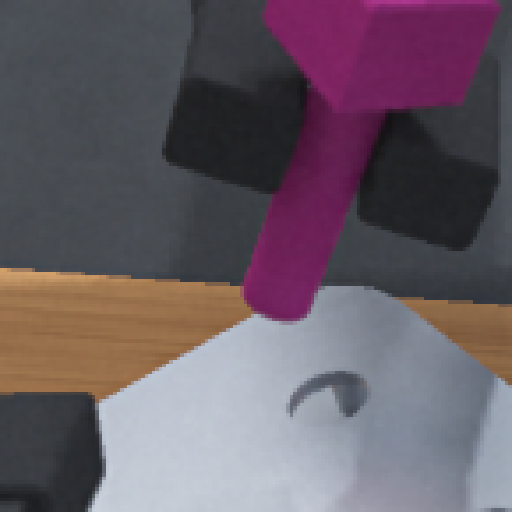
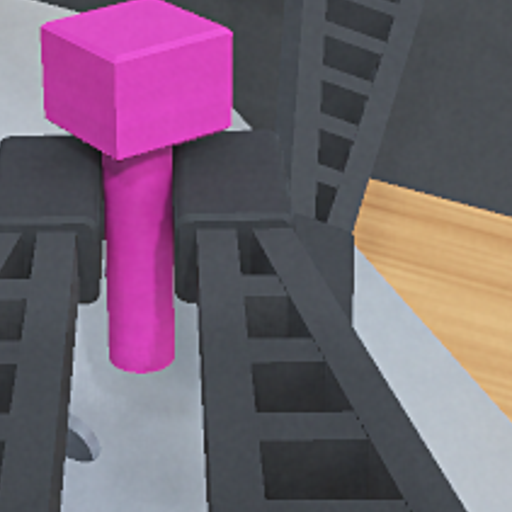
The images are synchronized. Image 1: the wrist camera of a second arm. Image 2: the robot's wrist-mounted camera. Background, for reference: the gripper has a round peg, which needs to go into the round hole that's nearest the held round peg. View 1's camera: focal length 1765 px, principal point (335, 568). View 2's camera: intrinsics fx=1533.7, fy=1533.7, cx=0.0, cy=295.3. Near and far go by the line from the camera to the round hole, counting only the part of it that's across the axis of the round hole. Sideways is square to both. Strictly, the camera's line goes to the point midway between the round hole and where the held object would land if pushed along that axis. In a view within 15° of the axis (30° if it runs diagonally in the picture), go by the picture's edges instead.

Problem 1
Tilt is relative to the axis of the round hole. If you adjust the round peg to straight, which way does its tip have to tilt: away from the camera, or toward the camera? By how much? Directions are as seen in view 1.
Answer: Toward the camera, 10 degrees

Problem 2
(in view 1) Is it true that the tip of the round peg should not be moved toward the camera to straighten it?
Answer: No

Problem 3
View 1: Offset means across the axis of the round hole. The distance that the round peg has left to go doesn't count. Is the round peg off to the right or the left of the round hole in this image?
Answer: The left

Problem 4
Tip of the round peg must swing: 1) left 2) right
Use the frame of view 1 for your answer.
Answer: 2

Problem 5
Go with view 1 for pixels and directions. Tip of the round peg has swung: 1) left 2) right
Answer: 1

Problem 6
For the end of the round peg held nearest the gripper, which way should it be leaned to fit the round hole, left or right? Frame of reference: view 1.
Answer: left
